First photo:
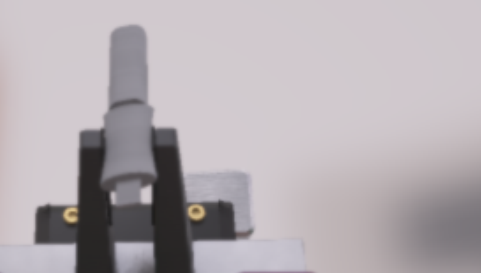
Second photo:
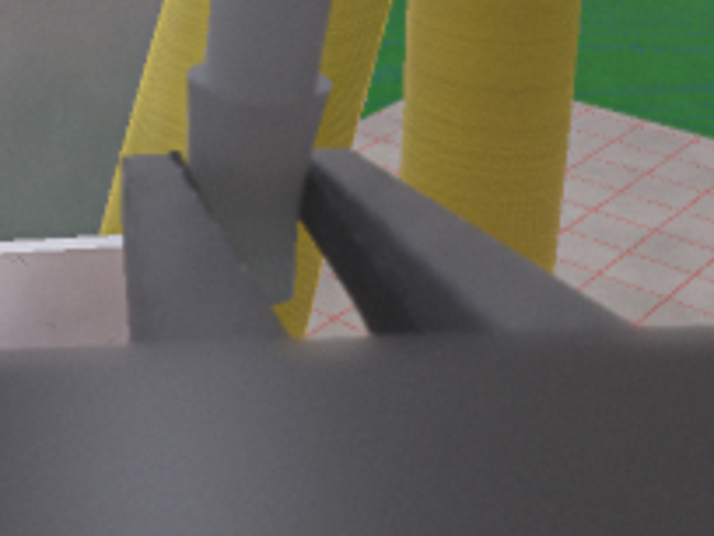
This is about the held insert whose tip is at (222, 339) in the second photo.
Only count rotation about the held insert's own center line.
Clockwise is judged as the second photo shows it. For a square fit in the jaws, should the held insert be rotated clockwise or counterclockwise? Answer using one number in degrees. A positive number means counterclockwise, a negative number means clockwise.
10
